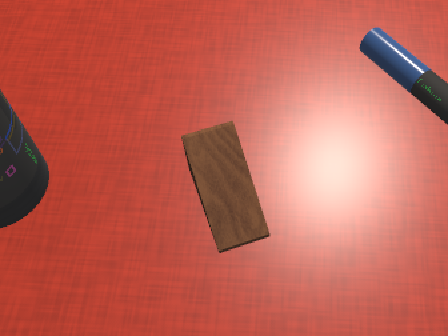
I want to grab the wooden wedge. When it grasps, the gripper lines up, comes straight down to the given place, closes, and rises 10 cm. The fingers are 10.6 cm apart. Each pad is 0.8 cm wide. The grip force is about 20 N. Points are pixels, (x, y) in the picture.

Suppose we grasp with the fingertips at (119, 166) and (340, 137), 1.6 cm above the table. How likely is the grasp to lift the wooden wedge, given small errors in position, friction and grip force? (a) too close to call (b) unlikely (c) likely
c
